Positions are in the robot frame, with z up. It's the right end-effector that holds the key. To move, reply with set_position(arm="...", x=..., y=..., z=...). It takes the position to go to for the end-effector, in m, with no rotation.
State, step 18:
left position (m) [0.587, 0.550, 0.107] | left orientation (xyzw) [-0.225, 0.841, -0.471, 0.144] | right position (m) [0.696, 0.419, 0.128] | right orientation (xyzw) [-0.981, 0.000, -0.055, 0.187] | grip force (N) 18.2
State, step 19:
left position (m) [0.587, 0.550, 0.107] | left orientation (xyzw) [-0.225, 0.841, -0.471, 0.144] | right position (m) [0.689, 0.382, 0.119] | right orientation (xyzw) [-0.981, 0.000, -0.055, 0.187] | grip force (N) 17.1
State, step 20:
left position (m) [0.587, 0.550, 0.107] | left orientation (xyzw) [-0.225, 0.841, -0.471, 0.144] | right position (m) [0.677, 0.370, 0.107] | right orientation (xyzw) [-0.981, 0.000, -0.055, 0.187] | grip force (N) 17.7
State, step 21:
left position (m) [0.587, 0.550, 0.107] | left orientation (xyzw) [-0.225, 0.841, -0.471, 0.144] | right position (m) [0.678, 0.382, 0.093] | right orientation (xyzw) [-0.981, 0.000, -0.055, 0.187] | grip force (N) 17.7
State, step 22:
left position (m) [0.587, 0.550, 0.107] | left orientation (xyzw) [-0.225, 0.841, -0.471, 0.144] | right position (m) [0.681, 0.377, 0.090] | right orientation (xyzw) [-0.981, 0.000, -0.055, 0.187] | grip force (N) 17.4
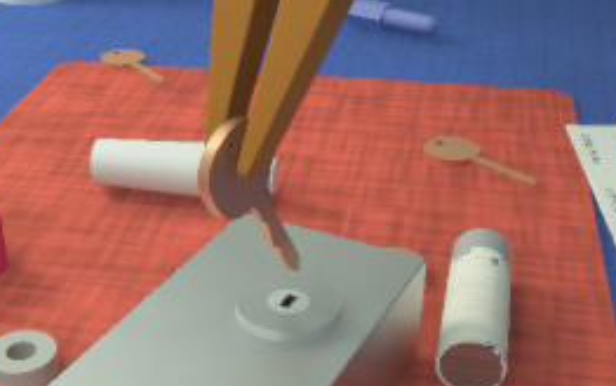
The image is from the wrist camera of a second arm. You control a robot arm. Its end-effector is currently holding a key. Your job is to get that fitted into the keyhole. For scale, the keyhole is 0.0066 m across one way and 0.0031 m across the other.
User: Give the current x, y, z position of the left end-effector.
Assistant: [0.587, 0.550, 0.107]

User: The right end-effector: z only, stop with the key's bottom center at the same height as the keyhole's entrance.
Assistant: set_position(arm="right", x=0.681, y=0.377, z=0.081)
